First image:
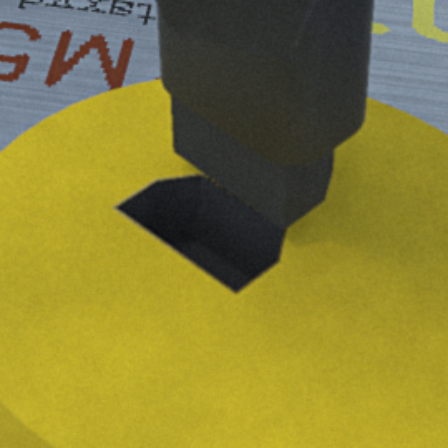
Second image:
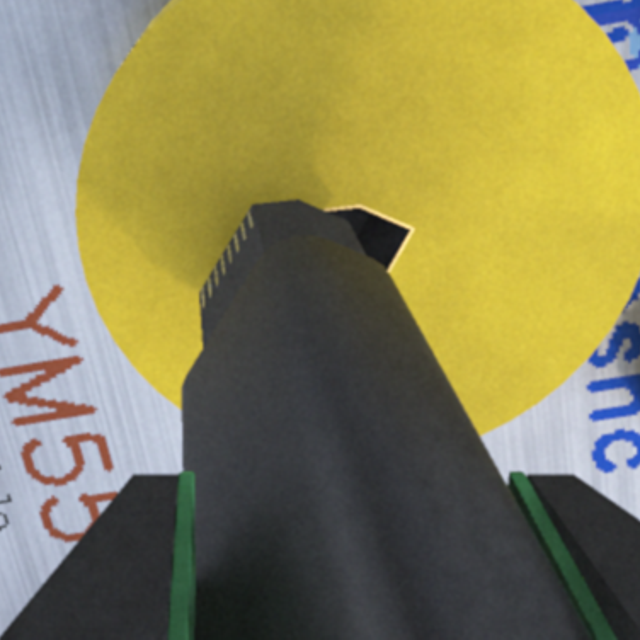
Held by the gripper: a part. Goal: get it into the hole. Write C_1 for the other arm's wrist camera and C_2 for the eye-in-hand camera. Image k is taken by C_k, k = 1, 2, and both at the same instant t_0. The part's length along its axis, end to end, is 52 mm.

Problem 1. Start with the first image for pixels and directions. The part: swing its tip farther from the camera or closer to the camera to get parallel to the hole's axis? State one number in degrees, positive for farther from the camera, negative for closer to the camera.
-4
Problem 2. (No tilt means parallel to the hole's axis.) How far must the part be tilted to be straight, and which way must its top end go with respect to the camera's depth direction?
4 degrees, top end away from the camera
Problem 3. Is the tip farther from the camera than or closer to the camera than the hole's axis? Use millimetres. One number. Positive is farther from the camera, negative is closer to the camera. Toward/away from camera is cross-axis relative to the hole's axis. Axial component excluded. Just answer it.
8.9
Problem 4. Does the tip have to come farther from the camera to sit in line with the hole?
No
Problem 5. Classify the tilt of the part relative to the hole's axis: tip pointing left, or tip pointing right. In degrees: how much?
Right, 5°
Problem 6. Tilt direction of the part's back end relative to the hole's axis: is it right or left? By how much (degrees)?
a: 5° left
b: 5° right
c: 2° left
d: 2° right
a
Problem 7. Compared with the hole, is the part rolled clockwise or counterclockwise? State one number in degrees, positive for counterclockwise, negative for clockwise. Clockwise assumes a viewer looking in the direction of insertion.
-3
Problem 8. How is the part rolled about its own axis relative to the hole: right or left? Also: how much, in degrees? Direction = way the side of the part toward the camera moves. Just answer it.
Left, 3°
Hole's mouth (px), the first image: [208, 224]
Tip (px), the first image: [260, 167]
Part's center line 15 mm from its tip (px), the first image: [261, 86]
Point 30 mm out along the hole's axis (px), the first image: [225, 48]
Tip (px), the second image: [266, 265]
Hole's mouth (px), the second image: [332, 275]
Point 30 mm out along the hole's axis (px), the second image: [398, 480]
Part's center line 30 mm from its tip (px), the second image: [325, 502]
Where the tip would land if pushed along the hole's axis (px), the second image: [264, 249]
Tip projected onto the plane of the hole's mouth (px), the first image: [258, 188]
